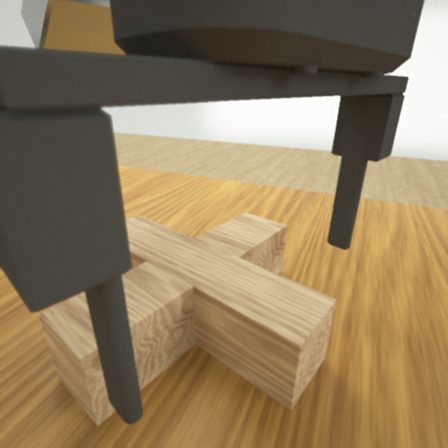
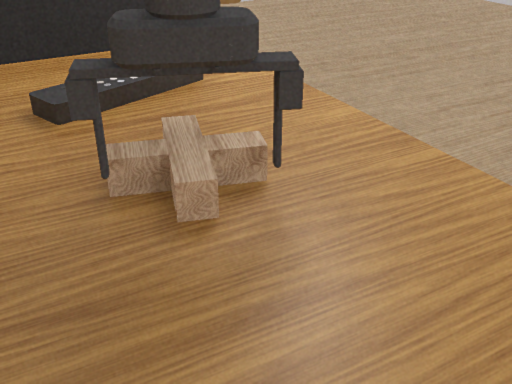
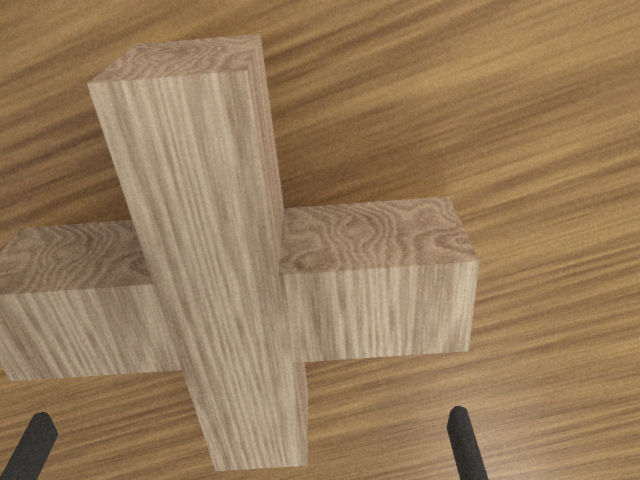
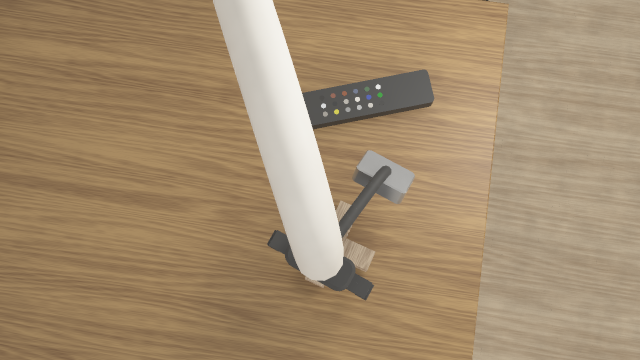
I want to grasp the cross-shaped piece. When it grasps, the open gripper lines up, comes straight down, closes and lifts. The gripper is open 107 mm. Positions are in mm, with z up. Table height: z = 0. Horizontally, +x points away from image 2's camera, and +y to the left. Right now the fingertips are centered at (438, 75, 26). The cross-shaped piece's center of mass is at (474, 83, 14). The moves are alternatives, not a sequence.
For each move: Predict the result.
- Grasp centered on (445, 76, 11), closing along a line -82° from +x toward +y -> It's held firmly, and lifts cleanly.
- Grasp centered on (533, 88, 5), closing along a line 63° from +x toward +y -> It slips out as the fingers close.
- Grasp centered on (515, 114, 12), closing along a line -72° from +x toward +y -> It's held firmly, and lifts cleanly.
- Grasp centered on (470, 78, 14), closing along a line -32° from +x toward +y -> It's held firmly, and lifts cleanly.
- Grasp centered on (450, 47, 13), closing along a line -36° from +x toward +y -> It slips out as the fingers close.
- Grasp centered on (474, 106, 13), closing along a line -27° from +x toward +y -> A finger hits the cross-shaped piece on the way in.
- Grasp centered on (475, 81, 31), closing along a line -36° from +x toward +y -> The fingers miss it, and close on air.
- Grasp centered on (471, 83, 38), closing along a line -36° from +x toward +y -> The fingers miss it, and close on air.
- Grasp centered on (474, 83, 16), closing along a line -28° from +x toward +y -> It's held firmly, and lifts cleanly.
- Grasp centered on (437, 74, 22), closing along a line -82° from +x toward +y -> It's held firmly, and lifts cleanly.
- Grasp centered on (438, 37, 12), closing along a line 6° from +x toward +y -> A finger hits the cross-shaped piece on the way in.
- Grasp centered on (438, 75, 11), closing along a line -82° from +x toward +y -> It's held firmly, and lifts cleanly.
